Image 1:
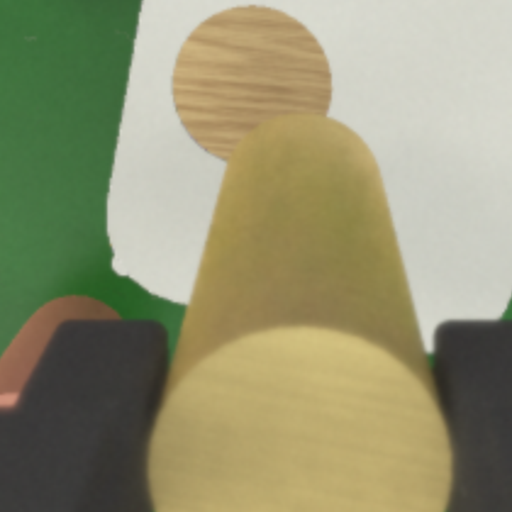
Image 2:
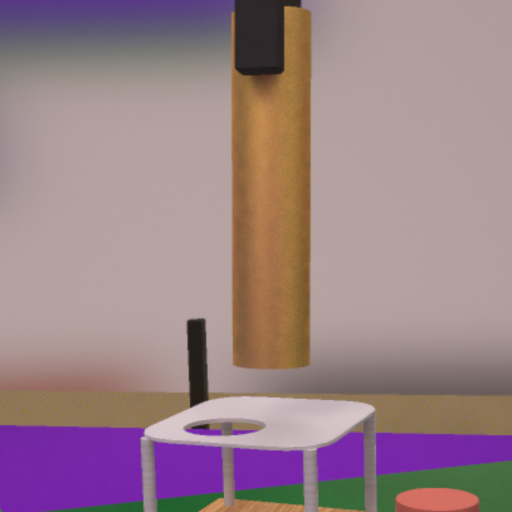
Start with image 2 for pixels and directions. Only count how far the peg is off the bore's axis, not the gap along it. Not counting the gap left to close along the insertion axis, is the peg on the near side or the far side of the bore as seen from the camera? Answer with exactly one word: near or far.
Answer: far
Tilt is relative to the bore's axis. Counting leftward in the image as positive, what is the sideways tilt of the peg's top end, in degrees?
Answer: -1.8°
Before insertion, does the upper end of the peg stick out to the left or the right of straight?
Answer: right
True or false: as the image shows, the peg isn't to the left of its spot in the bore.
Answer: True
